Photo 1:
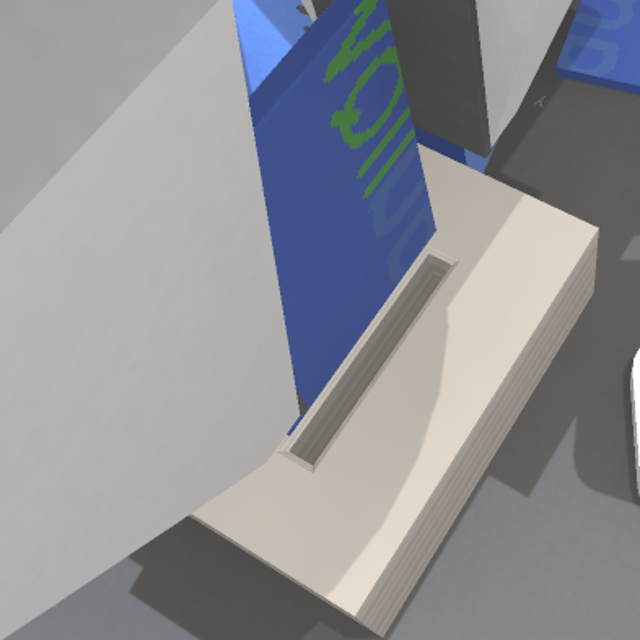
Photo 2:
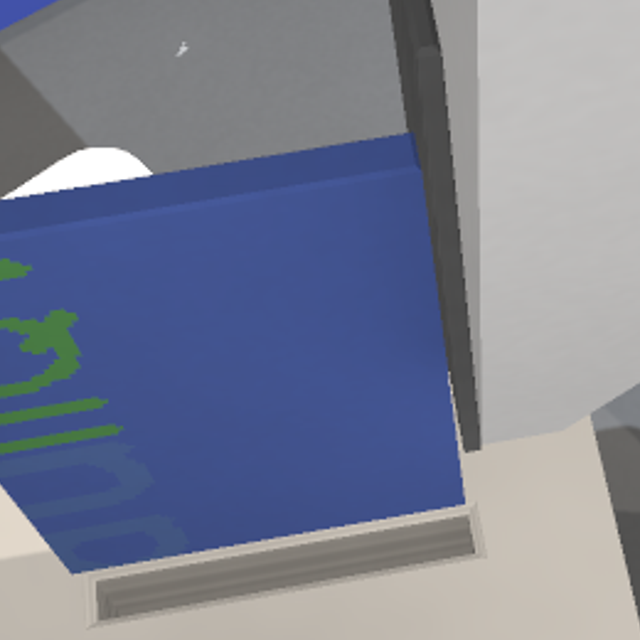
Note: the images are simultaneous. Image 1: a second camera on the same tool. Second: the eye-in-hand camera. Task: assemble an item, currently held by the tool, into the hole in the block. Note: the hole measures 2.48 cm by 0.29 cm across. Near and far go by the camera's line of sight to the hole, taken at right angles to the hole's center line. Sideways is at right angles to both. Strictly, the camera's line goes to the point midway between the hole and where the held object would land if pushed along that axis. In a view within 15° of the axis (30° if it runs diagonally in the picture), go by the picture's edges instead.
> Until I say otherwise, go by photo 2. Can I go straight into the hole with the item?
Yes. It's lined up and straight, so guide it straight in.
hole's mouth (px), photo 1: (372, 351)
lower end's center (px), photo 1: (357, 324)
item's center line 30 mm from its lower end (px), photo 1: (268, 123)
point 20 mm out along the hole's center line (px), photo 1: (328, 250)
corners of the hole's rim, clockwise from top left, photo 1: (428, 250), (451, 261), (311, 463), (286, 449)
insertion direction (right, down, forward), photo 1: [0.03, 0.44, 0.90]
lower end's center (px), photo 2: (268, 525)
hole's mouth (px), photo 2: (283, 563)
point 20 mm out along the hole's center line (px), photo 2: (217, 412)
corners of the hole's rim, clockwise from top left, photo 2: (92, 577), (467, 510), (475, 549), (94, 617)
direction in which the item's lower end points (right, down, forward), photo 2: [0.03, 0.44, 0.90]
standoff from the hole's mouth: 6.3 mm
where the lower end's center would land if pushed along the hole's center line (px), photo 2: (286, 565)
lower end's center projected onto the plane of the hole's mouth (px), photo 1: (370, 351)
